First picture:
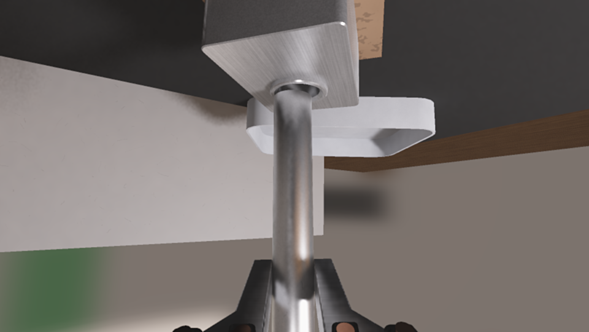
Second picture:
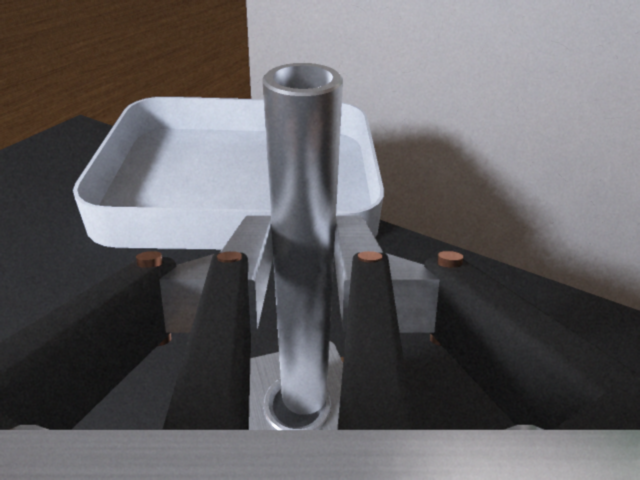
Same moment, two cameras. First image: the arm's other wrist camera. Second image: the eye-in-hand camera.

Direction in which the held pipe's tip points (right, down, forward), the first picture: [0.00, -0.99, 0.15]
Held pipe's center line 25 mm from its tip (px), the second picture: [304, 351]
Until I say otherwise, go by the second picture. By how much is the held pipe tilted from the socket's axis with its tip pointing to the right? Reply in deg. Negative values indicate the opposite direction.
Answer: 1
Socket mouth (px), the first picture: [298, 94]
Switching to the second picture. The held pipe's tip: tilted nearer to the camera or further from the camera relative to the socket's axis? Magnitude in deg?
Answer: Further, 1°
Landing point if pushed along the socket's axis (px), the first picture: [292, 97]
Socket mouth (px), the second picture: [297, 402]
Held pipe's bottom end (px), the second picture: [304, 393]
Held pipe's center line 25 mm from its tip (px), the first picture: [292, 155]
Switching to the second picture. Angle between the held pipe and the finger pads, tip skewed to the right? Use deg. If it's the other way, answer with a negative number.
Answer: -1
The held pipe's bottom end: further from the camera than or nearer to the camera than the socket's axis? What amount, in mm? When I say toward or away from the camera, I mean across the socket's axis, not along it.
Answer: Further, 3 mm
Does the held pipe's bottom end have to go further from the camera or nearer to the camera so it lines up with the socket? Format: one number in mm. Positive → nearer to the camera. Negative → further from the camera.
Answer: 3
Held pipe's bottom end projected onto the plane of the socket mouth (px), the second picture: [304, 394]
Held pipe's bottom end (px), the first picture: [292, 98]
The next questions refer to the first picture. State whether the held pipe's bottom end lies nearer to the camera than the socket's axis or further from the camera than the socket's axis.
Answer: Further
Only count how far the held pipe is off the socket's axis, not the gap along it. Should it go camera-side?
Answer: Yes.
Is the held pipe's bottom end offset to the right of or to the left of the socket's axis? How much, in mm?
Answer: Left, 2 mm
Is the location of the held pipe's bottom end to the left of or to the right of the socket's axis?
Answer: Left
